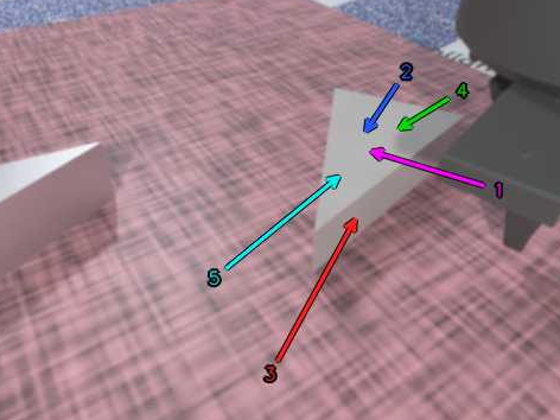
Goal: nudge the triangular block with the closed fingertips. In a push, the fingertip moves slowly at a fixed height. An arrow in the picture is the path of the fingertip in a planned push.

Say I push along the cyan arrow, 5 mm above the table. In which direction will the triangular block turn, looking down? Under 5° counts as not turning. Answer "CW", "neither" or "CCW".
CCW
